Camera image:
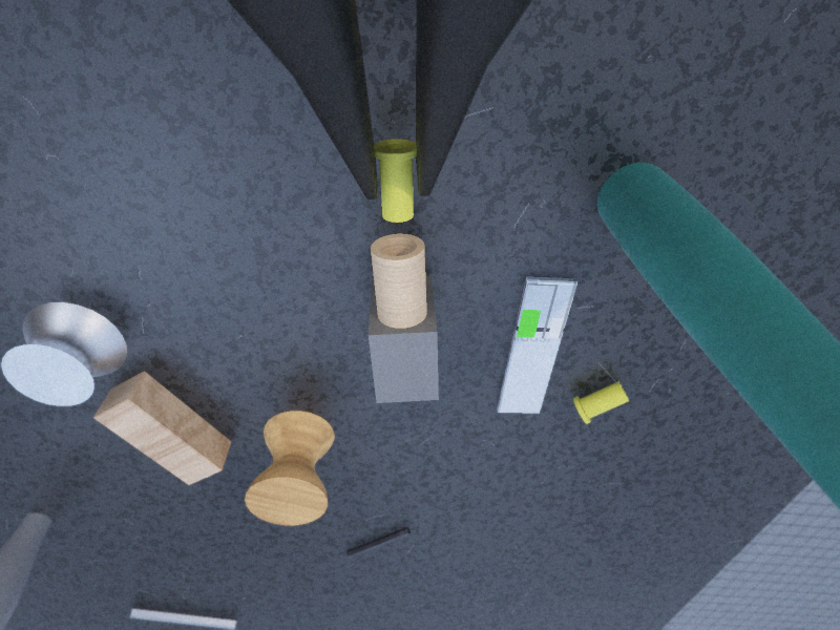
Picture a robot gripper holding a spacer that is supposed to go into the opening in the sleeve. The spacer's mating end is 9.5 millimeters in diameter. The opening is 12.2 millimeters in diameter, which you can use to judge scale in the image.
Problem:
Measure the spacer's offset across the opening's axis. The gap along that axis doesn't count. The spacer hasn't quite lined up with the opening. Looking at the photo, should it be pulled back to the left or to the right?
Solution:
It should be pulled back to the left.
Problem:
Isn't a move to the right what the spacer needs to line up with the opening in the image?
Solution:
No
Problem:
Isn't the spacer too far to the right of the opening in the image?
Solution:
Yes
